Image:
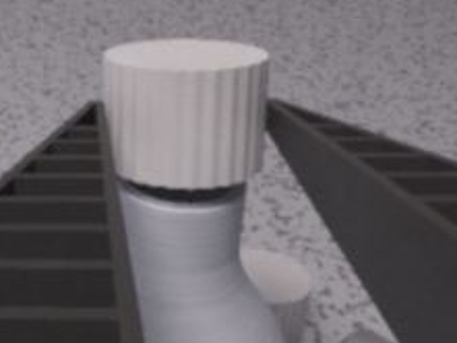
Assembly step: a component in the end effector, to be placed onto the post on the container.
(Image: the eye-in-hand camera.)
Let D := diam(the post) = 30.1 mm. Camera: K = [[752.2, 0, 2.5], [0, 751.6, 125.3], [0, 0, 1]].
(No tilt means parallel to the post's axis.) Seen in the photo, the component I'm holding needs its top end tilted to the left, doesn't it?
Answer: No

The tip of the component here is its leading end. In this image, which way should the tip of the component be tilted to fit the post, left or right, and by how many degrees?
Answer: Left, 3 degrees

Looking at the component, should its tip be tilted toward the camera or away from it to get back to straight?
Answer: away

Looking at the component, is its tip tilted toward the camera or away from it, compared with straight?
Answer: toward

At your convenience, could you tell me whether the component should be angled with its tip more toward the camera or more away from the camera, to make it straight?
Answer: Away
